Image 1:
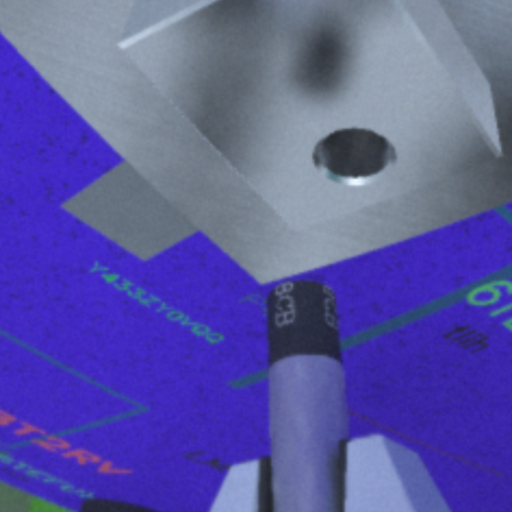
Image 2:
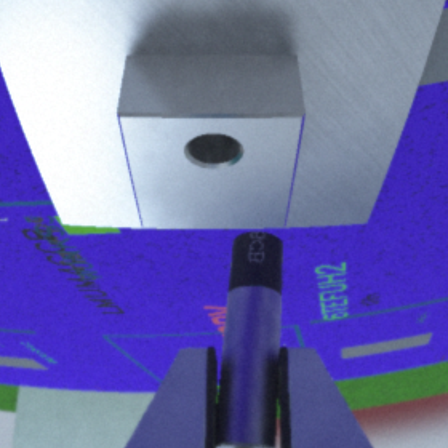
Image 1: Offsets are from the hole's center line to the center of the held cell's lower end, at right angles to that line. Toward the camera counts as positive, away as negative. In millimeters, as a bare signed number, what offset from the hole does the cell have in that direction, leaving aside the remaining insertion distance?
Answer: -5.5
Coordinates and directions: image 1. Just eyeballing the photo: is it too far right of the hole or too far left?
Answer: It's too far left.
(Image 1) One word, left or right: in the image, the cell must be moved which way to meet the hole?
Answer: right
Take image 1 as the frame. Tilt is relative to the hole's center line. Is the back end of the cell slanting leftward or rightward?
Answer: It slants rightward.
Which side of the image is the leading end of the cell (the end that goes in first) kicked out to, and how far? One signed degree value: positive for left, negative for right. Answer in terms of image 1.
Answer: 7°
